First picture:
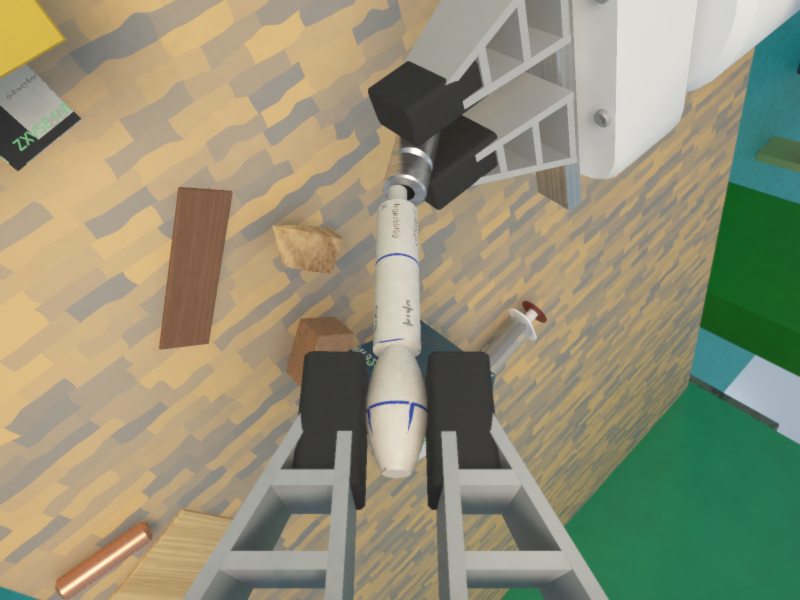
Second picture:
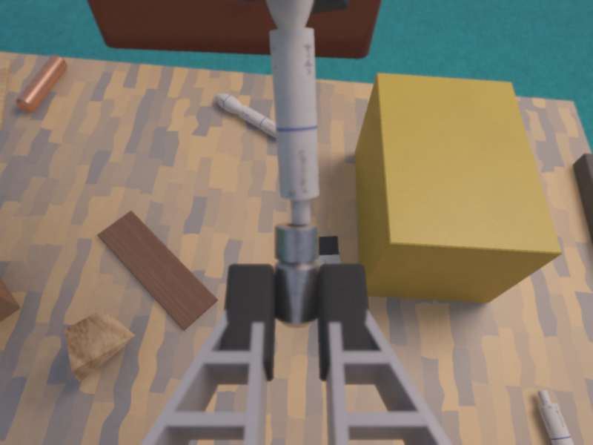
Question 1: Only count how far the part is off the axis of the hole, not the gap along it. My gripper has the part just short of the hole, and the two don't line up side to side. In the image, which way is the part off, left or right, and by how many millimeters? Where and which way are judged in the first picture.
Left, 1.5 mm
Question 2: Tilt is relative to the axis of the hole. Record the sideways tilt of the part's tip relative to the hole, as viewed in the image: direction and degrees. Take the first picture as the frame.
Left, 11°
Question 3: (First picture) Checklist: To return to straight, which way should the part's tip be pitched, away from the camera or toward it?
The tip should be pitched 2° toward the camera.
